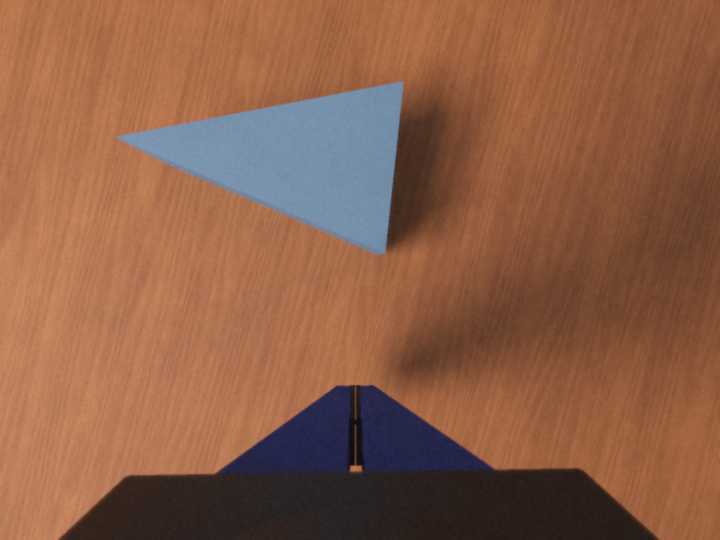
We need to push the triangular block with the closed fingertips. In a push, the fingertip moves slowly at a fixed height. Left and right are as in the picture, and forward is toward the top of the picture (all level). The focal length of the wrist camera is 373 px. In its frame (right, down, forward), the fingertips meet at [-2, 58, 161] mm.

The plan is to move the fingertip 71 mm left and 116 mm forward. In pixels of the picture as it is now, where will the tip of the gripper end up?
[186, 133]

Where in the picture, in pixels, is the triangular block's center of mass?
[308, 170]

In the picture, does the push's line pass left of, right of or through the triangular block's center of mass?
Left of it

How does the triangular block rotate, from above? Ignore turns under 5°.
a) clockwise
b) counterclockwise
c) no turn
a

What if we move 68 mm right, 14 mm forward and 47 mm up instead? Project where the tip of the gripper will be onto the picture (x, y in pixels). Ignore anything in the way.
[575, 414]

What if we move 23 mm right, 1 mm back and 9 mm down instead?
[406, 399]

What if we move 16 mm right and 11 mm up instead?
[395, 414]

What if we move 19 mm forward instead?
[355, 360]
